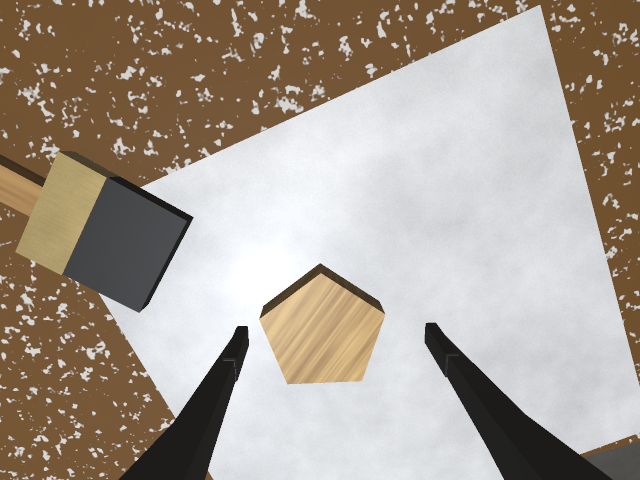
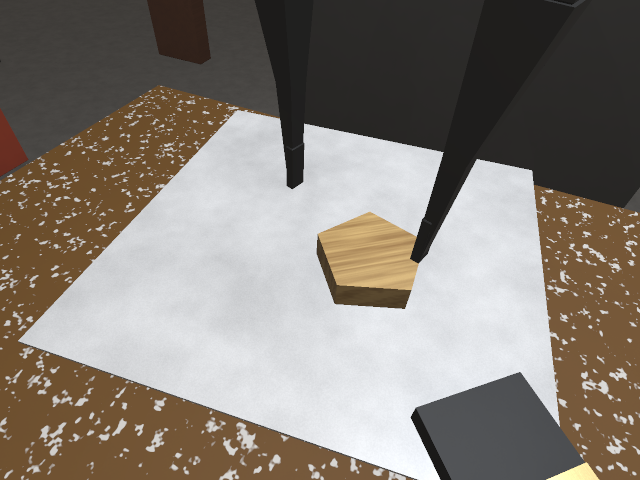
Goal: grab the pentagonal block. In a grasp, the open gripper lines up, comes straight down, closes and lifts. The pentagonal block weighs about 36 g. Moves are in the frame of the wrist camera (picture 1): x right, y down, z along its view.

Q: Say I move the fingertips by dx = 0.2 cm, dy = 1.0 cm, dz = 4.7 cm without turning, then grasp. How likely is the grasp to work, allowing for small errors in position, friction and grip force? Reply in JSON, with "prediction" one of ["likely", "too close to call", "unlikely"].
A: {"prediction": "too close to call"}

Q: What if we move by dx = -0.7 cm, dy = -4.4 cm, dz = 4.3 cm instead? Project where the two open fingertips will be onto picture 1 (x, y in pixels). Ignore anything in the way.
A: (251, 236) and (390, 234)

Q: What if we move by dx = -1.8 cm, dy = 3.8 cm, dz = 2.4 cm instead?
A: (222, 399) and (376, 395)

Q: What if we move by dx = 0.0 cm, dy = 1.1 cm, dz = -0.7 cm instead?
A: (245, 365) and (429, 362)

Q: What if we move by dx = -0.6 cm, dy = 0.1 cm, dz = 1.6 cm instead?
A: (242, 329) and (403, 326)
